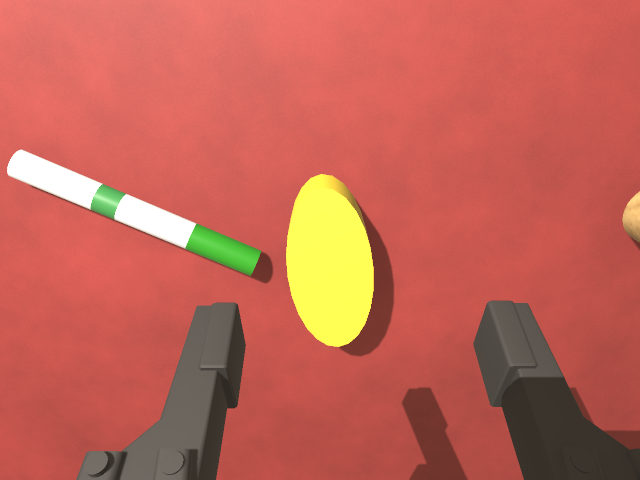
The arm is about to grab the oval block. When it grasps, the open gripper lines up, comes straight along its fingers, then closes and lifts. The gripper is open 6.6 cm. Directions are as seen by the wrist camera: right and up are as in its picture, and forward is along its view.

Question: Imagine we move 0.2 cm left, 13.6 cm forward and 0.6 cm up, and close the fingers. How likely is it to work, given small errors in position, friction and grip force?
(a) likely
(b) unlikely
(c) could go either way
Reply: a

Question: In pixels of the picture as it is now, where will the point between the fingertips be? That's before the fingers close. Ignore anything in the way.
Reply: (336, 271)

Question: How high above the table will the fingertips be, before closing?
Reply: 2.2 cm
